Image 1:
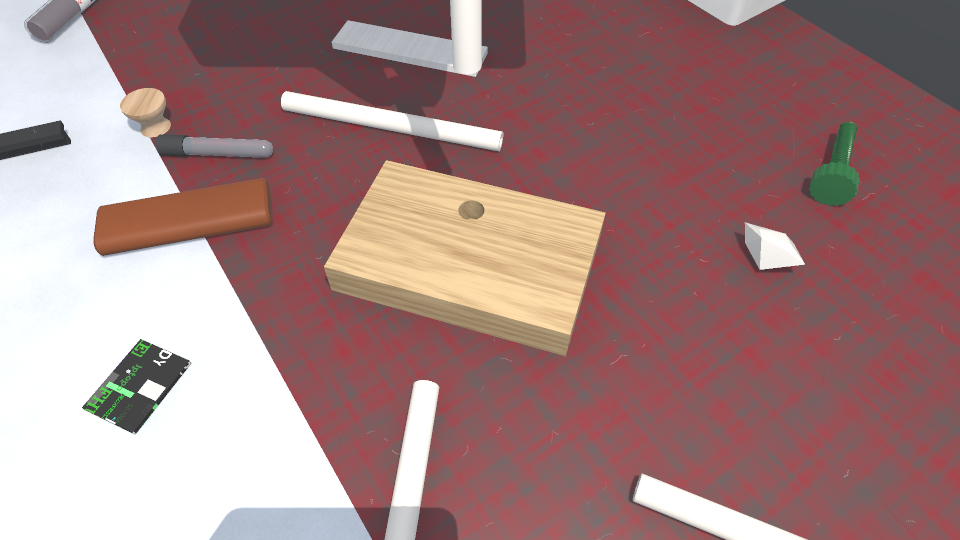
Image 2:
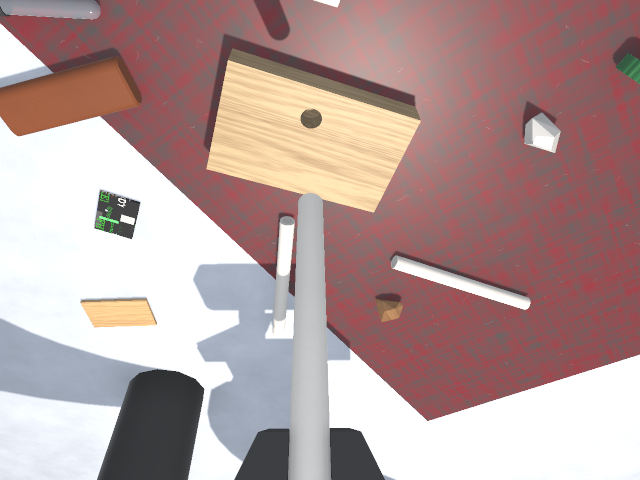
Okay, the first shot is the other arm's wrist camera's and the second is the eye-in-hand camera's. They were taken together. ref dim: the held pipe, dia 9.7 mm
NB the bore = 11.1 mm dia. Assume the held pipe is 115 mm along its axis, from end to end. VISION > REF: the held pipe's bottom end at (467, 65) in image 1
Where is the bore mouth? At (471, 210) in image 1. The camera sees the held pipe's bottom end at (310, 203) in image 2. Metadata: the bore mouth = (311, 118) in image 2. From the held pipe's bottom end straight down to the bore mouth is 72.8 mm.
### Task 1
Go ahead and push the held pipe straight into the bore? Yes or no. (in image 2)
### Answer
Yes. It's lined up and straight, so guide it straight in.
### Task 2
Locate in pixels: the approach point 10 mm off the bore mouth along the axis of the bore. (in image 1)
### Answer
(471, 194)
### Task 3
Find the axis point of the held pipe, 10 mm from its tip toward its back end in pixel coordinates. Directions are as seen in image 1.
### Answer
(466, 39)
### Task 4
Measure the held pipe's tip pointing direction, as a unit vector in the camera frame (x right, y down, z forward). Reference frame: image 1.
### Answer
[0.01, 0.59, 0.81]
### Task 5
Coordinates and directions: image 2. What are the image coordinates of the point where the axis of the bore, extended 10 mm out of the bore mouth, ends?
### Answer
(311, 128)
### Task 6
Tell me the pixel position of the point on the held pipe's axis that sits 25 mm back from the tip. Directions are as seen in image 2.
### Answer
(310, 245)
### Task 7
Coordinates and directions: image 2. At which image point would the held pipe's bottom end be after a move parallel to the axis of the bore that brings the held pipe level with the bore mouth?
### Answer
(310, 118)
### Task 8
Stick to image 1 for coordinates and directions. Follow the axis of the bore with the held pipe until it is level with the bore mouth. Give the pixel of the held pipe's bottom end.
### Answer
(470, 209)
